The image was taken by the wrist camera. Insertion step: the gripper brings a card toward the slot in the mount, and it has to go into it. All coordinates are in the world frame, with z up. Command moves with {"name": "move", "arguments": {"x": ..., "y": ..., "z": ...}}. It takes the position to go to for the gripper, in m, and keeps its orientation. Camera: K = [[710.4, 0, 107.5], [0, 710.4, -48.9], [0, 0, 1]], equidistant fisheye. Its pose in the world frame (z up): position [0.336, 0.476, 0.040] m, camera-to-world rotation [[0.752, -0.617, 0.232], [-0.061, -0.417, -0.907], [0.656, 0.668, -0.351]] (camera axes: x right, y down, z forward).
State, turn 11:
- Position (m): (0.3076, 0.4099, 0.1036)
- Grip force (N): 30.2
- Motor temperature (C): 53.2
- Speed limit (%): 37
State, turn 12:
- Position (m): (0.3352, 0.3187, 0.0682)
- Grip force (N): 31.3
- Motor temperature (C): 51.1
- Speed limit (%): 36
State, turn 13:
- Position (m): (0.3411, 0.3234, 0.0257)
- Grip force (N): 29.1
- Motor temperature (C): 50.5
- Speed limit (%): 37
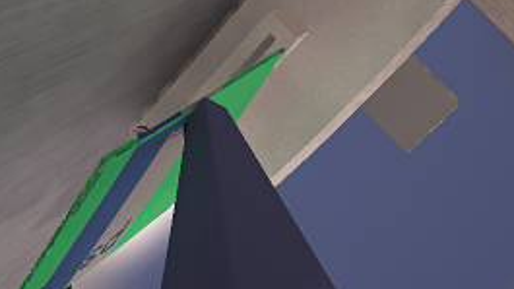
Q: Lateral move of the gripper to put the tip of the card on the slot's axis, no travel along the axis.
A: {"name": "move", "arguments": {"x": 0.3380, "y": 0.3208, "z": 0.0163}}
